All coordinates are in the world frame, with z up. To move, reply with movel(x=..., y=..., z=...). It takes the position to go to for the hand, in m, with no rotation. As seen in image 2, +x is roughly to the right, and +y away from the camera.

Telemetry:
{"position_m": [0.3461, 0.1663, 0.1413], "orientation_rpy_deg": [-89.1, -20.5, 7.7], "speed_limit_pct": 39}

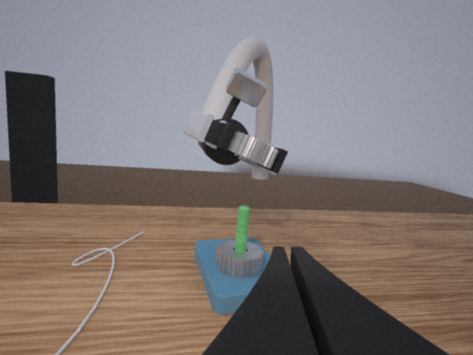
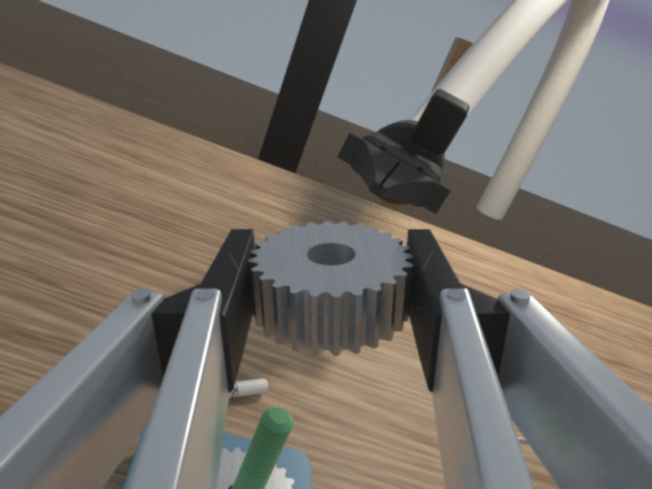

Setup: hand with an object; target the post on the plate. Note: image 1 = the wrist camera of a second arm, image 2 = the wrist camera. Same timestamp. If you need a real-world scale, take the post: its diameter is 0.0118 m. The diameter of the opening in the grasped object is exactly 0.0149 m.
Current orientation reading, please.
[-89.1, -20.5, 7.7]
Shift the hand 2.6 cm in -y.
movel(x=0.3461, y=0.1403, z=0.1413)
